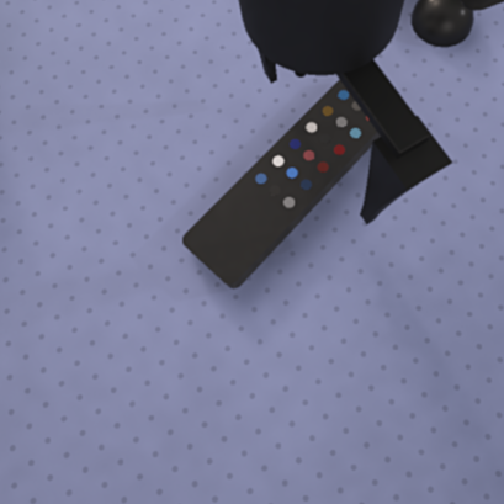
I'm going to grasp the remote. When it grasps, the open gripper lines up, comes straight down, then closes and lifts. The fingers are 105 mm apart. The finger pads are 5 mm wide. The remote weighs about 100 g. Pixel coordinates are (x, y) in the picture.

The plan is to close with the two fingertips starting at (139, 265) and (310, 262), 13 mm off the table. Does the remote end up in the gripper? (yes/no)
no
